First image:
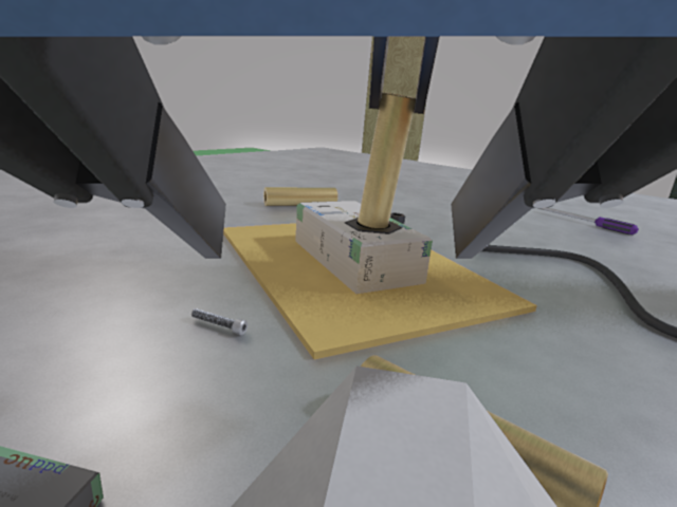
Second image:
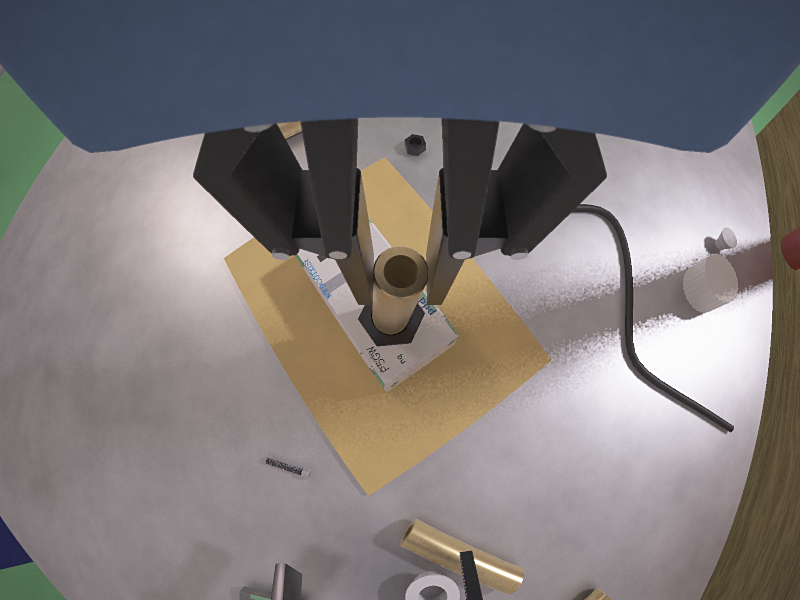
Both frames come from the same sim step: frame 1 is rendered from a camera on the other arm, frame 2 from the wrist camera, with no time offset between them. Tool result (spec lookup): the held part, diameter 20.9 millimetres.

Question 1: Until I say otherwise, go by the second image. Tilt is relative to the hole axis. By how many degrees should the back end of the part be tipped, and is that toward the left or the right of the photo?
5°, toward the left.
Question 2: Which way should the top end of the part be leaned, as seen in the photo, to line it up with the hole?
Left
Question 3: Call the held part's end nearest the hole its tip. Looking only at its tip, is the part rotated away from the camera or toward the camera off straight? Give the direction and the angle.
Away from the camera, 4°
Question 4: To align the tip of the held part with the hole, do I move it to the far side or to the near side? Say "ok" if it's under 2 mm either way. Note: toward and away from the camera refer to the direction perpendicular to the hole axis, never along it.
ok
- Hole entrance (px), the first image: (373, 224)
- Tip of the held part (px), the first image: (372, 222)
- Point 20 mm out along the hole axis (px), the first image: (376, 195)
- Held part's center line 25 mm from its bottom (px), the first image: (380, 187)
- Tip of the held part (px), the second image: (390, 316)
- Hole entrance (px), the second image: (391, 315)
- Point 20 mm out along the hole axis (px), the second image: (389, 306)
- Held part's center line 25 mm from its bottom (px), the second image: (392, 306)
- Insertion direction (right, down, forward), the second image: [0.02, 0.30, 0.95]
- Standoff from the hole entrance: 1.3 mm
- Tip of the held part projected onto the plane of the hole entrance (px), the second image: (390, 317)
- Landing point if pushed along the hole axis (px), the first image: (372, 224)
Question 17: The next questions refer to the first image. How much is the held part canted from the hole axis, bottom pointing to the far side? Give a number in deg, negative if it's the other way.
+3
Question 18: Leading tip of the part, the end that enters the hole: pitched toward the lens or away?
Away
